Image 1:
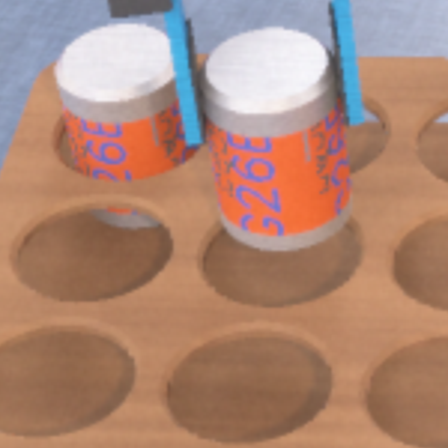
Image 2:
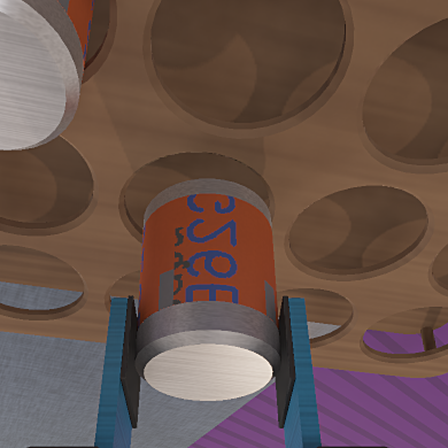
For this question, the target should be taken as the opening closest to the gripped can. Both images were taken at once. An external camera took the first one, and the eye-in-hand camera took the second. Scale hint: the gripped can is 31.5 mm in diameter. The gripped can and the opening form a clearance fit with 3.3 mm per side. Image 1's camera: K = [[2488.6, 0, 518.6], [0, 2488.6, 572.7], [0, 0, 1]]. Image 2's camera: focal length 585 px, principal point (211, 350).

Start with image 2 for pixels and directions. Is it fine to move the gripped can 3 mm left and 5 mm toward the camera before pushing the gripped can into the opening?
Not yet. That move goes the wrong way. Move the gripped can 3 mm left and 5 mm away from the camera. Then push it straight in.
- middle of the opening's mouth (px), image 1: (281, 251)
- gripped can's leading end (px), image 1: (287, 214)
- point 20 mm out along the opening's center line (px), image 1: (271, 184)
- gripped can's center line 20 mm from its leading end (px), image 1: (278, 147)
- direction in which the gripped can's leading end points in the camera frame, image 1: [0.04, 0.68, 0.73]
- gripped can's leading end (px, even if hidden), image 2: (207, 218)
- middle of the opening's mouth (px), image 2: (196, 212)
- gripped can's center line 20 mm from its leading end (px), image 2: (207, 285)
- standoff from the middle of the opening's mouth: 7 mm
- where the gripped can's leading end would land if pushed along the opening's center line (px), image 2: (207, 198)
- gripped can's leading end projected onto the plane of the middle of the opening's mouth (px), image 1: (291, 236)
